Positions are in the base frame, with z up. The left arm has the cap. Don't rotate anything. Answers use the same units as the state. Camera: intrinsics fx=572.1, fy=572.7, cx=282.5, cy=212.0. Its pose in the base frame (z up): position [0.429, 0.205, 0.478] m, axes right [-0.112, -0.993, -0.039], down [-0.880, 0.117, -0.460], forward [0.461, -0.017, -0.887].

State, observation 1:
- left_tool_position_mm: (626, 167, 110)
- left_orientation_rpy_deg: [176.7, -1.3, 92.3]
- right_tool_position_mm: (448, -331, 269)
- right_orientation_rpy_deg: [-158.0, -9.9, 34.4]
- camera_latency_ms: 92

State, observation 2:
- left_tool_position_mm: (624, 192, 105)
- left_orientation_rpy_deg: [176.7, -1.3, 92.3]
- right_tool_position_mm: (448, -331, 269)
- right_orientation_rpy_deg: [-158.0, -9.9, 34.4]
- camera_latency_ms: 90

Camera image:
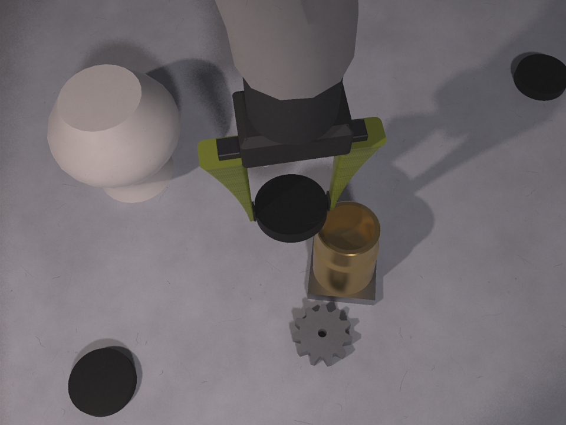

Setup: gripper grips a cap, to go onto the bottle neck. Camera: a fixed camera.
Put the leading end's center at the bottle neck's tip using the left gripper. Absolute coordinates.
(618, 149, 80)
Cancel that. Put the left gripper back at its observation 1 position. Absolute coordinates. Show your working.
Now at (624, 192, 105)
Move by (2, -25, 5)
x: 624 + 2 = 626
y: 192 - 25 = 167
z: 105 + 5 = 110
Final answer: (626, 167, 110)
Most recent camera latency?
90 ms
